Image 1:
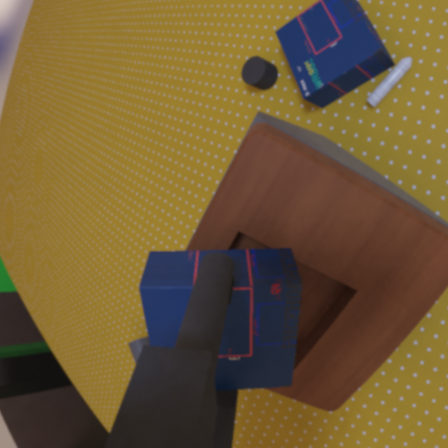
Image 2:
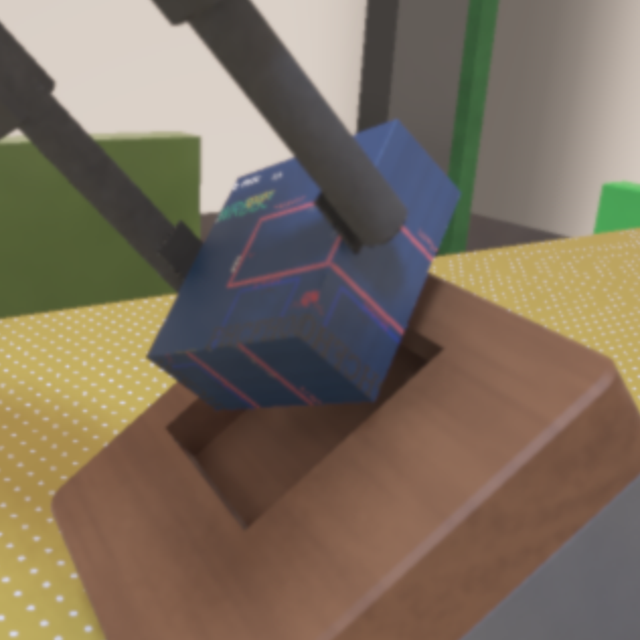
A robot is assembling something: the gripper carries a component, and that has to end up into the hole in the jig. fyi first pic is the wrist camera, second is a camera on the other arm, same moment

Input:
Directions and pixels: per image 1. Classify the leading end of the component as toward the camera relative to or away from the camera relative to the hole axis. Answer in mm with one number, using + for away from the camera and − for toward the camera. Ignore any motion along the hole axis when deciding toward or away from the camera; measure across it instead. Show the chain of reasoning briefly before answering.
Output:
Image 1: leading end at x=222, y=305, hole at x=266, y=312
Image 2: leading end at x=332, y=308, hole at x=290, y=392
Let g be the gap along the axis, d the offset away from image 1's camera, and s the offset to the right in image 1
s ≈ -19.6 mm
In image 1 it looks -1.5 mm out along the axis: 0.58 g + 0.81 d + 0.08 s = -1.5
In image 2 it looks 8.9 mm out along the axis: 0.85 g + 0.48 d - 0.22 s = 8.9
Solving: g = 9.0 mm, d = -6.3 mm
Answer: -6.3
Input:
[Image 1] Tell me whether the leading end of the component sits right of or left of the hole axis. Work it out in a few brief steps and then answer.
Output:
Leading end at x=222, y=305, hole at x=266, y=312
Gap along the axis ≈ 8.9 mm
Pushed straight in, it lands at x=225, y=293
Its miss has a component of 43.9 px left
Scale that way ≈ 2.24 px/mm
Offset = 43.9 / 2.24 = 19.6 mm
Answer: left
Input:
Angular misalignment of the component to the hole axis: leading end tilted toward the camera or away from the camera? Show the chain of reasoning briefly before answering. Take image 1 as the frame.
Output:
If it were straight, the component would be seen about 36° from end-on
It's seen about 39° from end-on
Its back end leans 39 - 36 = 3° away from the camera, so its leading end points toward the camera
Answer: toward
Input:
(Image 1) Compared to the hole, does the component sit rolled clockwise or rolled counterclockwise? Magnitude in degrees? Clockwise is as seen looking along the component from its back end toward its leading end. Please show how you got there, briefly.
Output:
Across its leading end, its midline runs from x=158, y=305 to x=287, y=302
Matched to the hole, that would run from x=161, y=281 to x=278, y=324
So it's rolled about 28° counterclockwise
Answer: counterclockwise, 28 degrees
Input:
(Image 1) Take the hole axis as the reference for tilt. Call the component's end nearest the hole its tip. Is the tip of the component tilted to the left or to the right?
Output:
The tip is tilted to the left.
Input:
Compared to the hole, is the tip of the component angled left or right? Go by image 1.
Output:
Left.
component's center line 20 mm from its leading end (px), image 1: x=223, y=337
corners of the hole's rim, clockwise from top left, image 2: x=164, y=427, x=327, y=279, x=445, y=348, x=244, y=531
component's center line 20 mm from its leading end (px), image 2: x=276, y=256
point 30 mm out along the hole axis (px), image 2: x=217, y=304
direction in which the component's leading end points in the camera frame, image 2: [0.67, 0.50, 0.56]
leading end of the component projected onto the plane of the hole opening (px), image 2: x=351, y=334
